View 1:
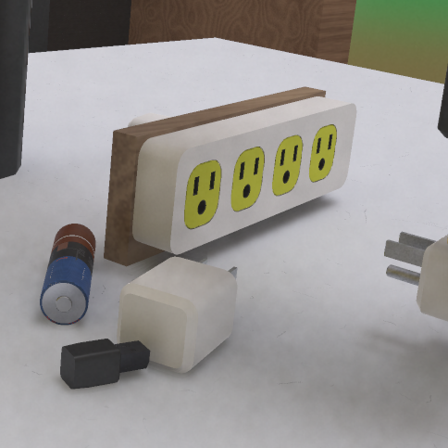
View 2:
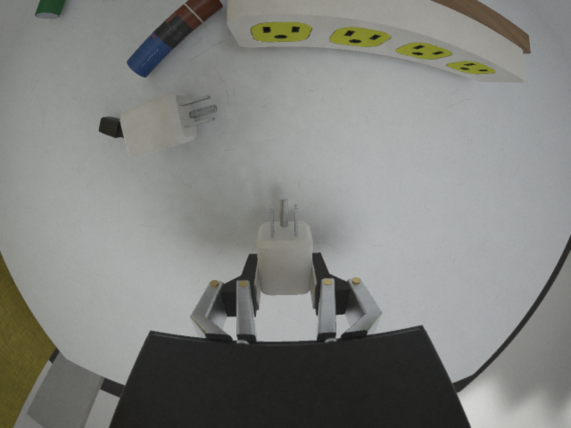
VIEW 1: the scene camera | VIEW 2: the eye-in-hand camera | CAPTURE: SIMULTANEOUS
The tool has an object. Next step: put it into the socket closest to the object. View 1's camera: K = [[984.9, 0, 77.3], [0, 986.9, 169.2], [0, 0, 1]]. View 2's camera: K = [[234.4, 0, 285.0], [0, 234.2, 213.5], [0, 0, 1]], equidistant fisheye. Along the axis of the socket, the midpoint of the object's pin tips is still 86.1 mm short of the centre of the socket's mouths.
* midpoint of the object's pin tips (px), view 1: [390, 255]
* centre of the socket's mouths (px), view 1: [203, 194]
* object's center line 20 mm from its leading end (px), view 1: [441, 271]
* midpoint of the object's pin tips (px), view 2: [283, 202]
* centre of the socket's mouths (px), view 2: [280, 33]
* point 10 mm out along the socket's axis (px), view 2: [281, 52]
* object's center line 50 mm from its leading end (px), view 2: [285, 276]
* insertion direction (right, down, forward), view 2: [-0.01, -0.91, -0.41]
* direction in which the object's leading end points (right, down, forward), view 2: [-0.01, -0.91, -0.41]
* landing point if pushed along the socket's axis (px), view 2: [280, 34]
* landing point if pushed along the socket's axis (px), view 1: [202, 199]
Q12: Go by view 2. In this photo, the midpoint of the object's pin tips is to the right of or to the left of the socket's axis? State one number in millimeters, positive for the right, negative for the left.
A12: 0
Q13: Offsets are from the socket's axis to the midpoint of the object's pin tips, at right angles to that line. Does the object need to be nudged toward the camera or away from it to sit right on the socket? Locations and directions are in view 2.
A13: Toward it
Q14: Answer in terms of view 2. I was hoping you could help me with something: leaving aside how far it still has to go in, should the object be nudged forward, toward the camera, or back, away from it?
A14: forward
